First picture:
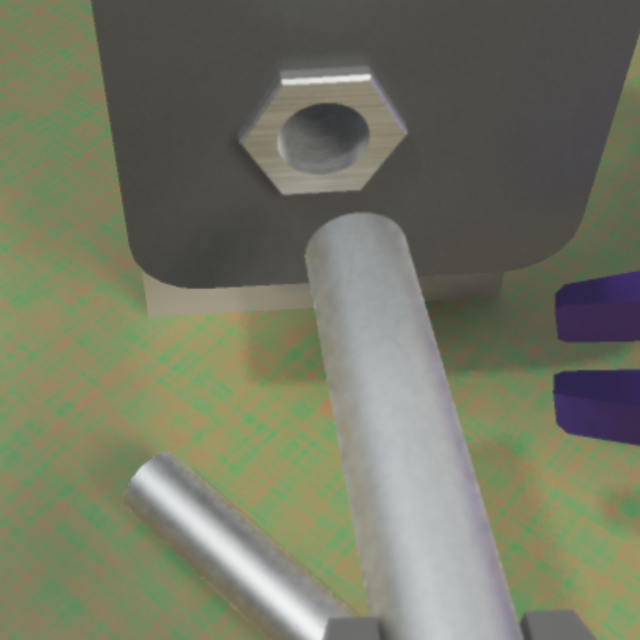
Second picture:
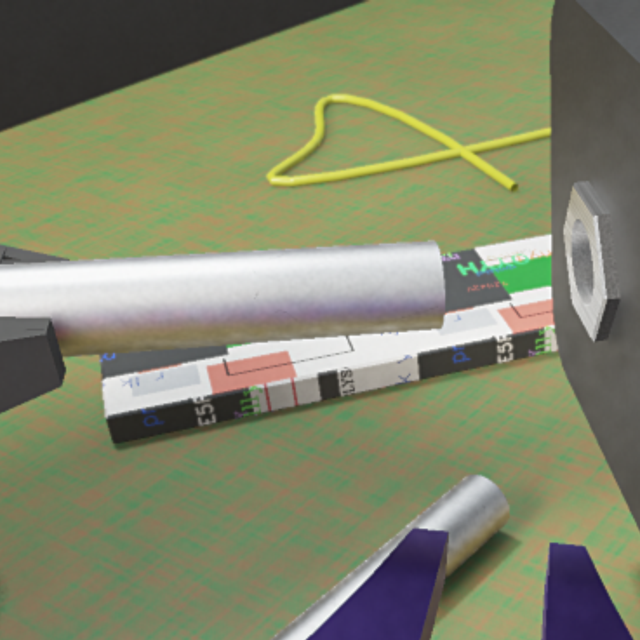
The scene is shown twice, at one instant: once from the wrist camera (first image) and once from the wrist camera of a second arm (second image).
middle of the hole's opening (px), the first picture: (323, 140)
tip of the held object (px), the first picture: (355, 252)
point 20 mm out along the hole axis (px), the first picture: (342, 250)
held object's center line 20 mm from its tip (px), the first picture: (386, 382)
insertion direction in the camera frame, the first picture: [-0.04, -0.74, 0.67]
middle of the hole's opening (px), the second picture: (582, 262)
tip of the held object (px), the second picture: (437, 285)
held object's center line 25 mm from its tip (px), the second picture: (243, 297)
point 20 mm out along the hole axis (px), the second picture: (438, 279)
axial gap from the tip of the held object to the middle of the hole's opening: 20 mm
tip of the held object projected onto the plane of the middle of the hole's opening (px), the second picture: (585, 267)
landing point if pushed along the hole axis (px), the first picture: (335, 139)
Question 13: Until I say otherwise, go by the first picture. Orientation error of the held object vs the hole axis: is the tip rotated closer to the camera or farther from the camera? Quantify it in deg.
4 degrees farther
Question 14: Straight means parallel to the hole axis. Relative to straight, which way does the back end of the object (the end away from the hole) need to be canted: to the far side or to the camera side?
Far side
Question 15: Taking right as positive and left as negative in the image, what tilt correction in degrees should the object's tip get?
2°
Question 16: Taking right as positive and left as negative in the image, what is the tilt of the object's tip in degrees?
-2°
